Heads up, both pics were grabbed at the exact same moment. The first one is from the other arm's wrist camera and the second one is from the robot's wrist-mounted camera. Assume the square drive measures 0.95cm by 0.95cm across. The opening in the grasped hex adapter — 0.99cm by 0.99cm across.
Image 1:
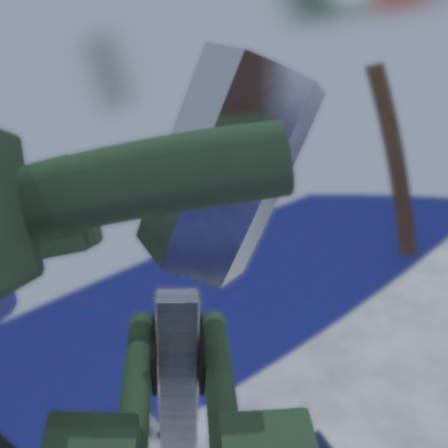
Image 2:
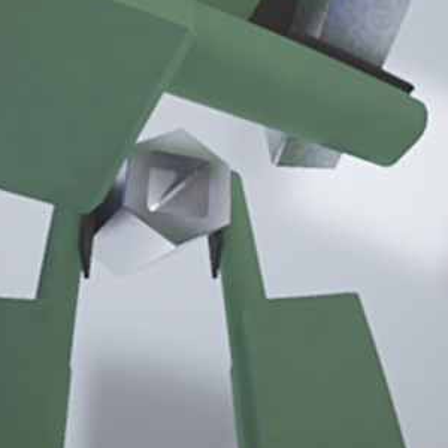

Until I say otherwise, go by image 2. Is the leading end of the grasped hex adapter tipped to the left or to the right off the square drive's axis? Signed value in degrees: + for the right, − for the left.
18

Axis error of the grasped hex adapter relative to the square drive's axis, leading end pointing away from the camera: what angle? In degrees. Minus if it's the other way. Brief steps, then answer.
Leading end at [180, 184]
30 mm back along its center line: [129, 228]
If it were straight, that would be at [159, 279]
The difference has a component of 31.5 px further from the camera
At about 4.12 px/mm, that's 31.5 / 4.12 = 7.6 mm
Its tail end leans asin(7.6 / 30) = 15° that way, so its leading end points nearer to the camera
So: -15
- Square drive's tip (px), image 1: [177, 295]
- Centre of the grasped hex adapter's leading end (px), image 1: [190, 255]
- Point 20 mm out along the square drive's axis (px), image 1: [175, 204]
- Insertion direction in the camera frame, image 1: [0.02, 0.95, 0.31]
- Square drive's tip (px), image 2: [298, 143]
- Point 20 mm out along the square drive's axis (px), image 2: [262, 227]
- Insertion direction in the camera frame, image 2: [0.09, -0.74, -0.67]
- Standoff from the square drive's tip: 12.6 mm
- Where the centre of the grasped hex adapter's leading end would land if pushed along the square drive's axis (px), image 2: [192, 124]
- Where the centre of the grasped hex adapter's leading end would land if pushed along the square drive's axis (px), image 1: [190, 322]
